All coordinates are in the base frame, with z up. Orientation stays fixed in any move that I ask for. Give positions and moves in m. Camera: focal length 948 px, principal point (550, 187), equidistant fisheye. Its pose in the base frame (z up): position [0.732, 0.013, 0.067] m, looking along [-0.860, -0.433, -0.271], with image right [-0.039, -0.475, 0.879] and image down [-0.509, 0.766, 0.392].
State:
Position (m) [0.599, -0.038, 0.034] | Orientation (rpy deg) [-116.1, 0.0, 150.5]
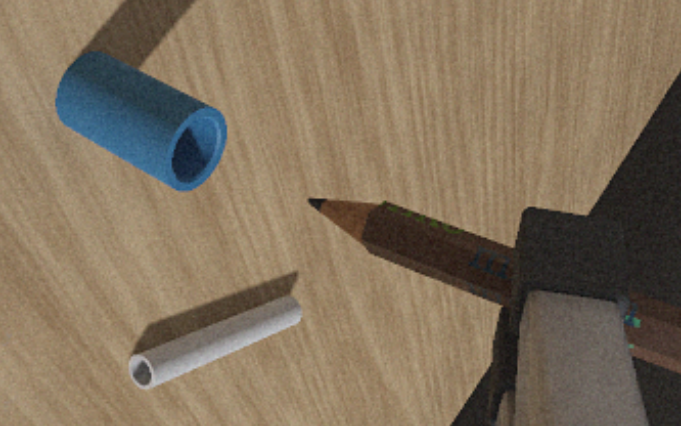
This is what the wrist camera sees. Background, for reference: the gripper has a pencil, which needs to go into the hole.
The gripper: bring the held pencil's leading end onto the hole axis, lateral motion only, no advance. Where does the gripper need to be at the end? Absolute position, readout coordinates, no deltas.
[0.601, -0.036, 0.034]
